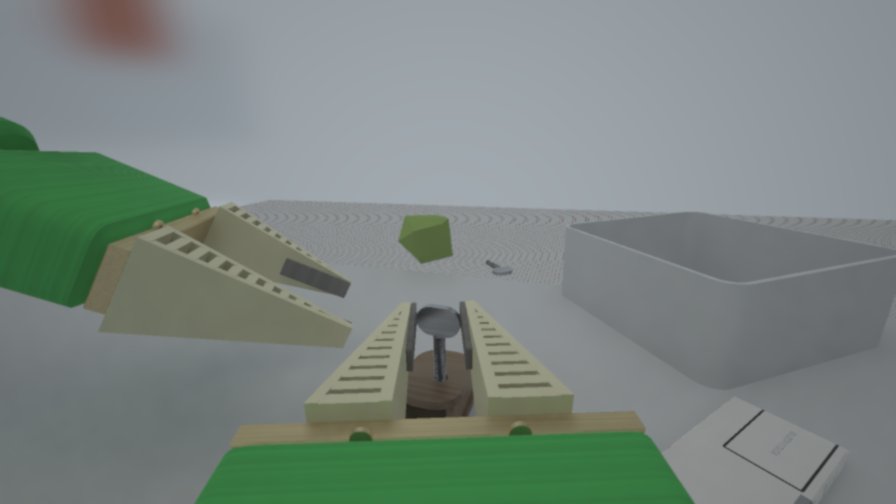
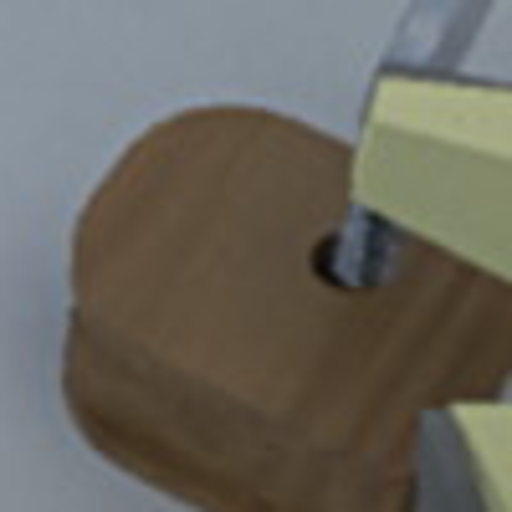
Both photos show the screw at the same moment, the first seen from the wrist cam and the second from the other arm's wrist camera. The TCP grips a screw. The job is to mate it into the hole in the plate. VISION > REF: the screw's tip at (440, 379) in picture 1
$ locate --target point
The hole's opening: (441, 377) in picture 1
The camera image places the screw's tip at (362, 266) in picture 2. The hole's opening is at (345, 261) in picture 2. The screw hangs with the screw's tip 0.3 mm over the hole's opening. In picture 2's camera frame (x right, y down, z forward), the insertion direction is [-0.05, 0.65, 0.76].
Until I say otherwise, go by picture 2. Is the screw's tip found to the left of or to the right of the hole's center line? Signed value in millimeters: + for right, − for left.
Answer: 1

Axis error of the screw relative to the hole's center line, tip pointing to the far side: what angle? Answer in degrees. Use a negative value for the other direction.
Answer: -1

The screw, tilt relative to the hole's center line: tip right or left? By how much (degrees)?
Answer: 3° left

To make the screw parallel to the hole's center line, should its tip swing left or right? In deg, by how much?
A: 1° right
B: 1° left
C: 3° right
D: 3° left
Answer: C

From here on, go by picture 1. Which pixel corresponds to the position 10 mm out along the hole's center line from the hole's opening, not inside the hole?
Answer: (440, 356)

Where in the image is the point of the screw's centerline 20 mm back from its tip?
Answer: (439, 337)

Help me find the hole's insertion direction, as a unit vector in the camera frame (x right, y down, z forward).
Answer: [0.03, 0.96, 0.29]

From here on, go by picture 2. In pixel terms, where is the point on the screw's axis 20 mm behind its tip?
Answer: (413, 107)

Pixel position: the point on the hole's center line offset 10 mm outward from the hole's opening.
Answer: (362, 185)

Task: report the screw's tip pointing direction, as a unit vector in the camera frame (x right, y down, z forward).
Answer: [-0.11, 0.65, 0.75]

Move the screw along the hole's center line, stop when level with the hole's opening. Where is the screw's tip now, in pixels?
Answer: (362, 268)

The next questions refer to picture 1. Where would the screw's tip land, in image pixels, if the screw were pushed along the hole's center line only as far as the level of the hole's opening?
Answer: (440, 379)

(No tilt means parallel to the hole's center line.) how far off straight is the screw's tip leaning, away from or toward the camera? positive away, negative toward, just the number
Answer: +3°

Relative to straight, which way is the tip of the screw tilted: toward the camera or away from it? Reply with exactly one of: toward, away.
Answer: away
